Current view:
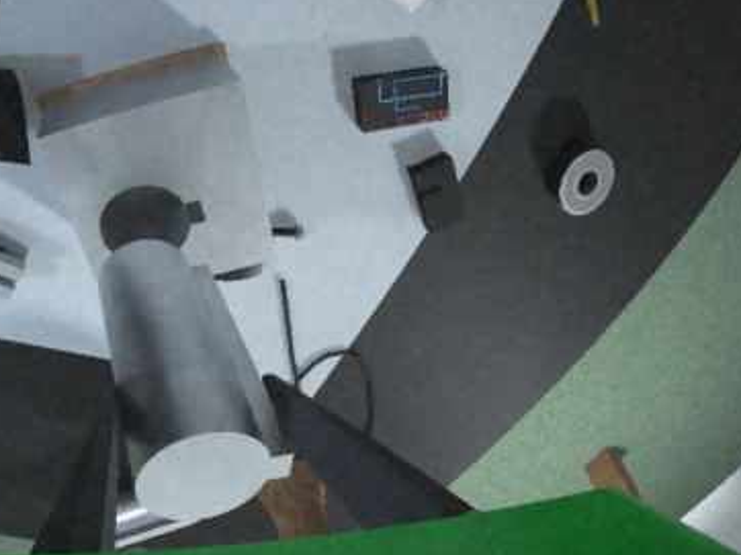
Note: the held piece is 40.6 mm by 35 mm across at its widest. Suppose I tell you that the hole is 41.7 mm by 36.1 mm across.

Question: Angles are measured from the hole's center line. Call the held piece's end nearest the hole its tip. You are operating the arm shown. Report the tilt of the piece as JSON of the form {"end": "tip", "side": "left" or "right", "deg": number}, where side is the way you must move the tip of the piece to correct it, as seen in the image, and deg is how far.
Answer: {"end": "tip", "side": "right", "deg": 5}
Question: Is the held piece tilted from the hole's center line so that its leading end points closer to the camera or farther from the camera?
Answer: Farther
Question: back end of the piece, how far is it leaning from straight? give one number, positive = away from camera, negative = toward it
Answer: -3°
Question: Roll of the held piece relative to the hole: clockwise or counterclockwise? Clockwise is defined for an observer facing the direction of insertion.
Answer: Clockwise
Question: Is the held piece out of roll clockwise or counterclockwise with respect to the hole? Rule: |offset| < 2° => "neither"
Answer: Clockwise
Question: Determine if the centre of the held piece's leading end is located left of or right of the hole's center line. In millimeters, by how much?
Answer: 2.8 mm left
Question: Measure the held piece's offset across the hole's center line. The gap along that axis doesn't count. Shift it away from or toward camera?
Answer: Toward
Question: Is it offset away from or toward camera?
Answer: Away
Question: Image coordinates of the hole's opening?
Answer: (145, 226)
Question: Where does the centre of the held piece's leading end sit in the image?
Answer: (145, 281)
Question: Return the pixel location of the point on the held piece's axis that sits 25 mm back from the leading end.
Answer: (157, 321)
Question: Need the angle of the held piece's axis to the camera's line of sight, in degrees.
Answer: 34
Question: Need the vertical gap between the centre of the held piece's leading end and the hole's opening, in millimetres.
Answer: 26.7
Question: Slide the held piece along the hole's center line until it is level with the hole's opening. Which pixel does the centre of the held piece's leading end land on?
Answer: (140, 242)
